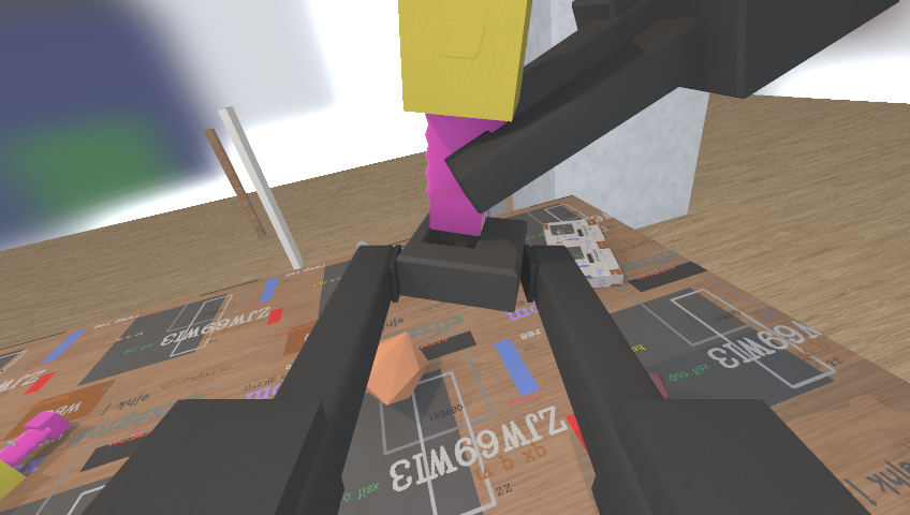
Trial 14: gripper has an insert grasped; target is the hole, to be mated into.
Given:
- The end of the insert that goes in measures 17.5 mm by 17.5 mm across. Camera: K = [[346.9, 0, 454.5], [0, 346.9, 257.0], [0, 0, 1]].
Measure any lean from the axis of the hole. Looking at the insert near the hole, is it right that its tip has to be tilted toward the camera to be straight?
Yes
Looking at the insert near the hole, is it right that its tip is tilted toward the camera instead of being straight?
No
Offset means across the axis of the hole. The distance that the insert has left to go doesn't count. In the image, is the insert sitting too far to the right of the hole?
Yes
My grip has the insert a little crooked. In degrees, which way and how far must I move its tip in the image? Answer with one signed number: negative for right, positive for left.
-4°
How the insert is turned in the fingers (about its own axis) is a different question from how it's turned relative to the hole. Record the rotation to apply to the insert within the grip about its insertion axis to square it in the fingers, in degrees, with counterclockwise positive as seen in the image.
+28°
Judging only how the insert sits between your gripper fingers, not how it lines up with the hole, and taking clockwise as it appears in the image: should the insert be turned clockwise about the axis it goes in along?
No
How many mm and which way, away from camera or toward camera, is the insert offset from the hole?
3.0 mm away from the camera.
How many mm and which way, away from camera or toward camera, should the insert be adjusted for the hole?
3.0 mm toward the camera.
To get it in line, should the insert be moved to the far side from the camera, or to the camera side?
To the camera side, 3.0 mm.
